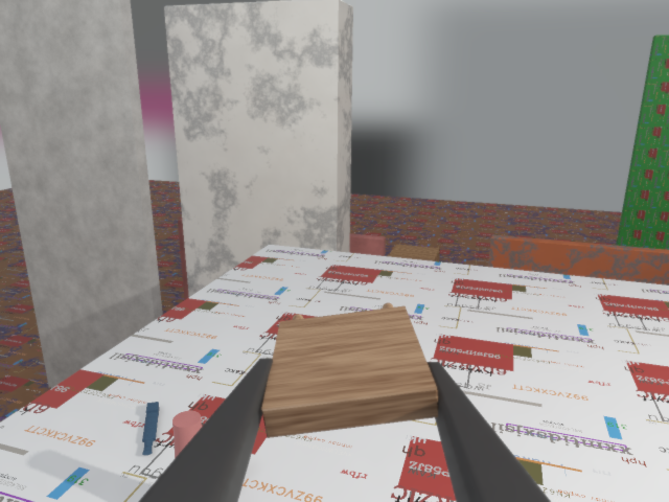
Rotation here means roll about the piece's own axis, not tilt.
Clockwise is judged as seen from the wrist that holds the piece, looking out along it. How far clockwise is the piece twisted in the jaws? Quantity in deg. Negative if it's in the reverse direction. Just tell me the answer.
-8
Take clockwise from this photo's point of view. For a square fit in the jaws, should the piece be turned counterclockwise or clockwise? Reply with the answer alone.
clockwise
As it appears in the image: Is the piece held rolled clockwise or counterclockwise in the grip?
counterclockwise
